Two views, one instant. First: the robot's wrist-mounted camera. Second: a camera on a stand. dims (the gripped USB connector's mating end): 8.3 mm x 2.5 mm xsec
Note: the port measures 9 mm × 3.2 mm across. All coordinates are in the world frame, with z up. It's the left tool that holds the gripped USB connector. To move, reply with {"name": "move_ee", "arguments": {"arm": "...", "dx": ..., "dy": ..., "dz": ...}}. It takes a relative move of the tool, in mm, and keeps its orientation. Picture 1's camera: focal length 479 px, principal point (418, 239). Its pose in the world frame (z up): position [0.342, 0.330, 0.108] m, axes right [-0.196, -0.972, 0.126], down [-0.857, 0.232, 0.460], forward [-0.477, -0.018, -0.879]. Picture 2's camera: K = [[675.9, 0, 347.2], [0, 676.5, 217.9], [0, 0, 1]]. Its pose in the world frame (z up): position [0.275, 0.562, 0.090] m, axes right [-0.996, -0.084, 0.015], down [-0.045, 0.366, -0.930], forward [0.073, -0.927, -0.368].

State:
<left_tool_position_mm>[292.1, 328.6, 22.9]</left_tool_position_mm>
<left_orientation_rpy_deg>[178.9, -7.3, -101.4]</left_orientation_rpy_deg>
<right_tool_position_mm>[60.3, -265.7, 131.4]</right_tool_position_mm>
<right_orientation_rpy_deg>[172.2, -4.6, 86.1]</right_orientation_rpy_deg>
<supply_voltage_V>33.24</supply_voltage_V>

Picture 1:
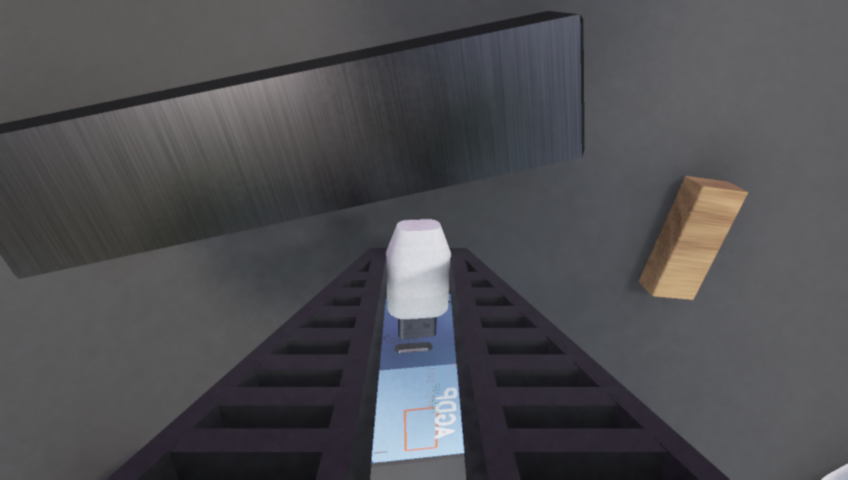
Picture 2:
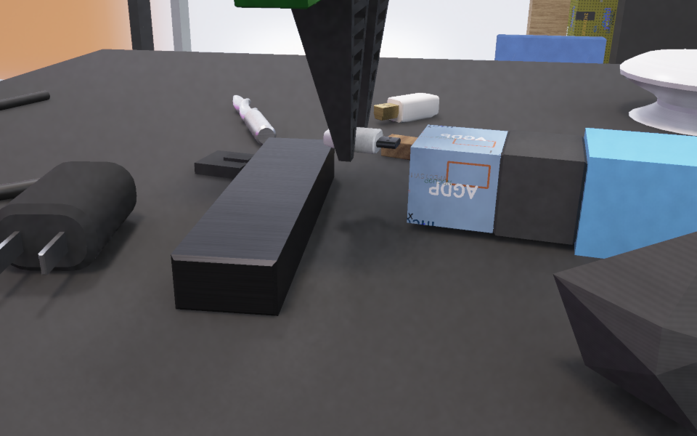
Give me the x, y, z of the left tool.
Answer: [292.1, 328.6, 22.9]
